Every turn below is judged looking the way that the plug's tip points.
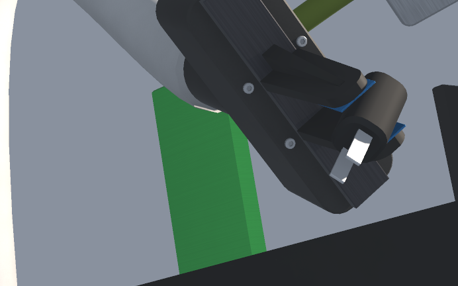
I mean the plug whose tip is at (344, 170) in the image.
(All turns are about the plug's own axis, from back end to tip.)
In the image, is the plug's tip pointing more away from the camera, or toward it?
Toward

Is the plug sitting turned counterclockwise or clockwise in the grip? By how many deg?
27 degrees clockwise

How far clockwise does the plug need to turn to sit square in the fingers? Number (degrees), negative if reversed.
-27
